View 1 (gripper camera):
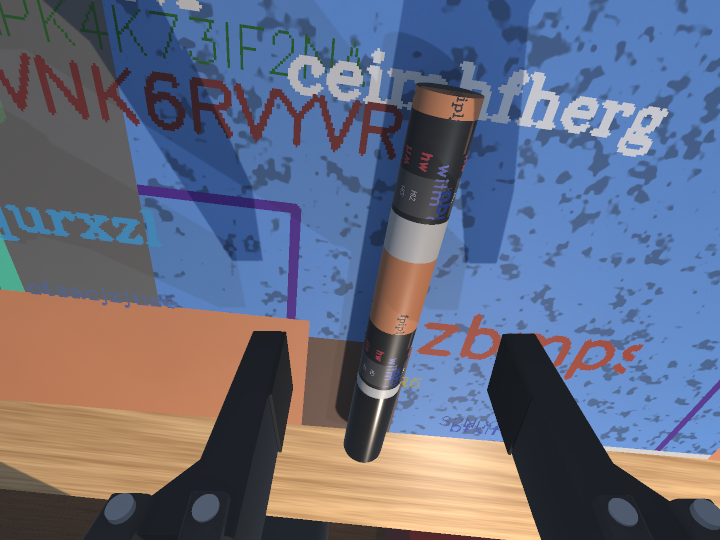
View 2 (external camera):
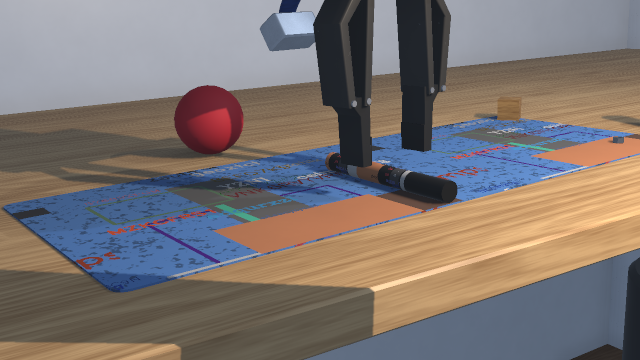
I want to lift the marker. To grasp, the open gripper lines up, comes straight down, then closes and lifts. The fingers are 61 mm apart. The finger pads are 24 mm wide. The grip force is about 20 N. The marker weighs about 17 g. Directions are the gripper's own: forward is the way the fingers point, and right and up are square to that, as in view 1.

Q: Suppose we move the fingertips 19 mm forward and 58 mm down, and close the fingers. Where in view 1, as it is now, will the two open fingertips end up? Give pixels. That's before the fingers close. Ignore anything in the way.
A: (309, 425) and (455, 426)

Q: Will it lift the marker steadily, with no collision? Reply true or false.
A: true

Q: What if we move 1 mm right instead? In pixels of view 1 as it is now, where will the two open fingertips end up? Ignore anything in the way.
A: (295, 361) and (499, 363)

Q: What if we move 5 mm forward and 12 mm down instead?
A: (295, 377) and (482, 379)
